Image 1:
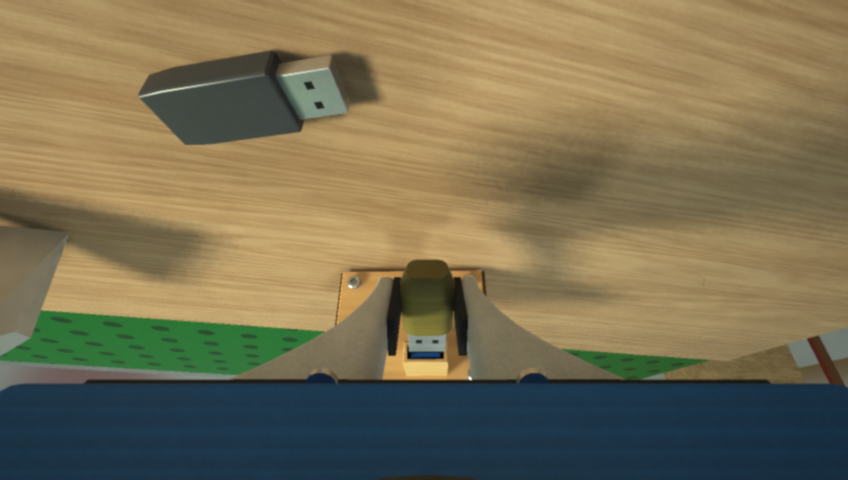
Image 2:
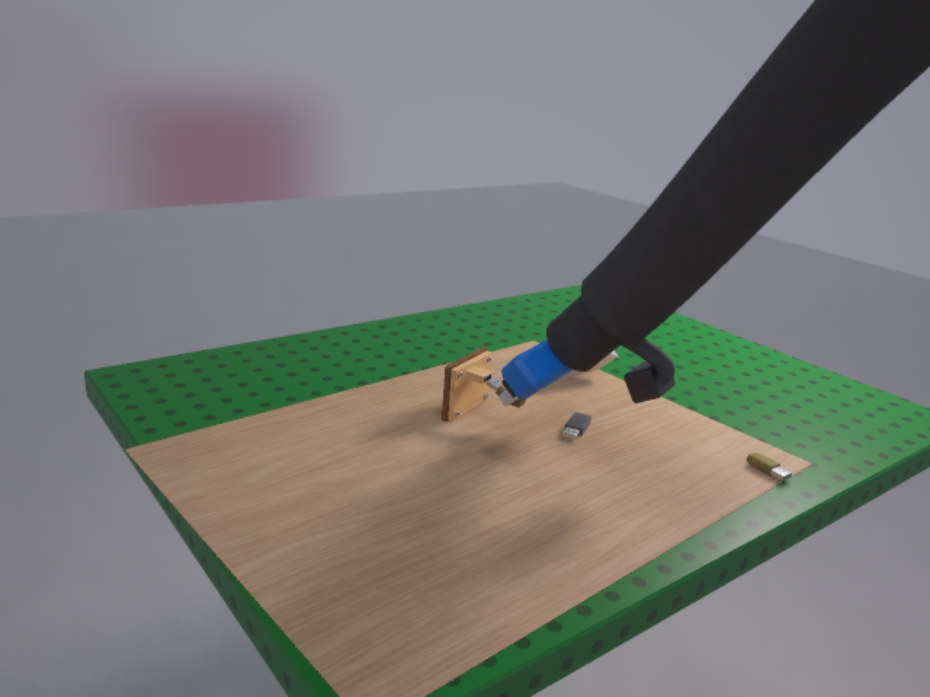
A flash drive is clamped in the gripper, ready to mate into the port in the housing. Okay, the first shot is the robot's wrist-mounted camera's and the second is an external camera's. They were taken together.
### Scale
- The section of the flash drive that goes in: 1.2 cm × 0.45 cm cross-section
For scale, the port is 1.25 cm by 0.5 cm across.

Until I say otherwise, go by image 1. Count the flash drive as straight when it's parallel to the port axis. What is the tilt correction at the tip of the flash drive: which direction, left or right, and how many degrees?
Right, 3°

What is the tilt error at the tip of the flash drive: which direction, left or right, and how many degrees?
Left, 3°

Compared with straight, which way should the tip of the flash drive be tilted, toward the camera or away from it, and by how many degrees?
Away from the camera, 18°

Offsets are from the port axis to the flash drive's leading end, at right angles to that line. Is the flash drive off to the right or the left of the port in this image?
The right

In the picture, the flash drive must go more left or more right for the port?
More left

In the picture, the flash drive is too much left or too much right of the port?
Too much right

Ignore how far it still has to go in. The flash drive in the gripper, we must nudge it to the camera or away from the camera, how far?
To the camera, 1.0 mm.
